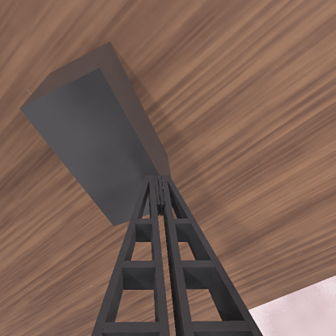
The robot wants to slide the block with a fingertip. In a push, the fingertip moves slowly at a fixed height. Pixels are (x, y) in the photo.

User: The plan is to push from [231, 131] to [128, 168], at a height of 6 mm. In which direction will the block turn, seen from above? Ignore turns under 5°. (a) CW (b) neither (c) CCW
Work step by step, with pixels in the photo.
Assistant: In the photo, it goes mostly left.
The center of mass is at [111, 137]. Projected to the push's height, it's at [114, 123].
The push's line passes below the center of mass.
Pushing left, below the center of mass, turns it clockwise.
Answer: a
